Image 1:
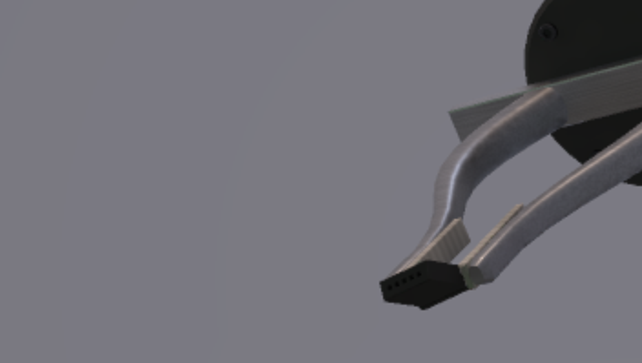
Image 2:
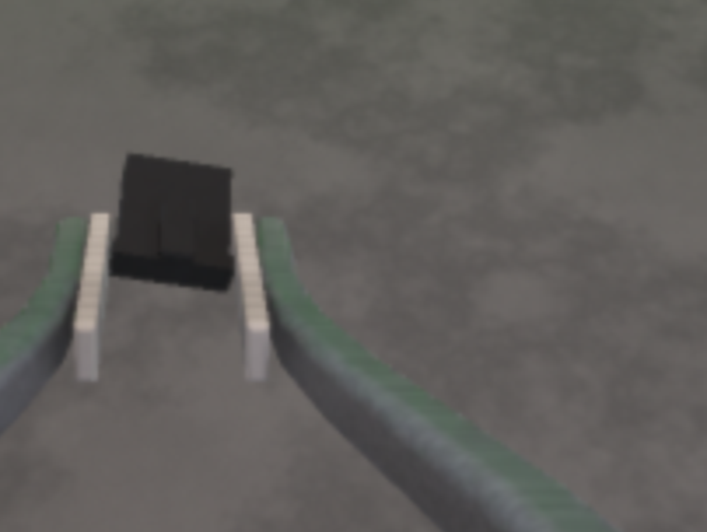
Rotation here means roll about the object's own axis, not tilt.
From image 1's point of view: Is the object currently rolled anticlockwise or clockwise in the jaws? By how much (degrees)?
10° anticlockwise
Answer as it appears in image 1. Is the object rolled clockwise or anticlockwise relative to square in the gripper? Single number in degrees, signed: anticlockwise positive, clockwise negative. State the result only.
10
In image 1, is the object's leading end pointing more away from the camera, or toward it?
toward
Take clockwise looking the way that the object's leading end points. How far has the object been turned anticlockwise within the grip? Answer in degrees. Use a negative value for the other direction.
-10
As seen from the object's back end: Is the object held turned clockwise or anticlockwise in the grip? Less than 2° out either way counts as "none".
clockwise
